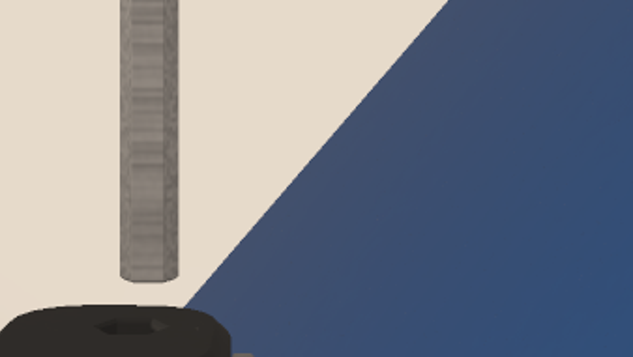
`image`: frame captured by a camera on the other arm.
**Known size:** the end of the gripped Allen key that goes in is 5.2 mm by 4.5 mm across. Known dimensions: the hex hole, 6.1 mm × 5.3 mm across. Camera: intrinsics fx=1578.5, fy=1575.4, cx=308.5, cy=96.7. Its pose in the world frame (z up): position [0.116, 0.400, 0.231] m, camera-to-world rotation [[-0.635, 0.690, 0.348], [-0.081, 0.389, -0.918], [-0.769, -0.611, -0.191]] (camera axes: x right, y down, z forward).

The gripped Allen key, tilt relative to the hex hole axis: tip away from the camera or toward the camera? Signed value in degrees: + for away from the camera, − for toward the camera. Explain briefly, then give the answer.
If it were straight, the gripped Allen key would be seen about 78° from end-on
It's seen about 80° from end-on
Its tail end leans 80 - 78 = 2° away from the camera, so its tip points toward the camera
Answer: -2

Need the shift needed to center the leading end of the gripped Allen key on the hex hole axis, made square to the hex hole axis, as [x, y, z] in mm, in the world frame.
[0.6, 1.1, 1.3]

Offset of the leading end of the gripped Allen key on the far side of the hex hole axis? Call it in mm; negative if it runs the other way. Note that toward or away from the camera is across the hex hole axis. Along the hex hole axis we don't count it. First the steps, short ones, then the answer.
Tip at (149, 279), hex hole at (131, 326)
Gap along the axis ≈ 4.0 mm
Pushed straight in, it lands at (149, 323)
Its miss has a component of 2.4 px away from the camera
Scale that way ≈ 2.67 px/mm
Offset = 2.4 / 2.67 = 0.9 mm
Answer: 0.9

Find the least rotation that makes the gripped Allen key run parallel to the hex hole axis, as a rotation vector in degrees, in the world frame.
[-1, 0, -1]

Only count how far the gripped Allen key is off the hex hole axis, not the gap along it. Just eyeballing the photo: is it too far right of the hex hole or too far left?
It's too far right.

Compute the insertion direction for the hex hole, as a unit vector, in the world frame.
[0.73, 0.30, -0.62]

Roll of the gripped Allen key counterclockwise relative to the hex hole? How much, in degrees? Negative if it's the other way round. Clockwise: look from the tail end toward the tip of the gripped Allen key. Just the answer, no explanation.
1

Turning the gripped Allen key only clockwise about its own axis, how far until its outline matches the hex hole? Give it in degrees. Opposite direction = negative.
1

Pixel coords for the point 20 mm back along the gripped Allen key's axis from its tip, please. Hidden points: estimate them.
(149, 54)

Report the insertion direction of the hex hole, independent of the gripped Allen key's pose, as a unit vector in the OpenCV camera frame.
[-0.01, 1.00, 0.09]

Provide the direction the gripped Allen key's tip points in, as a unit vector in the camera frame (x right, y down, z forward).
[-0.01, 1.00, 0.06]
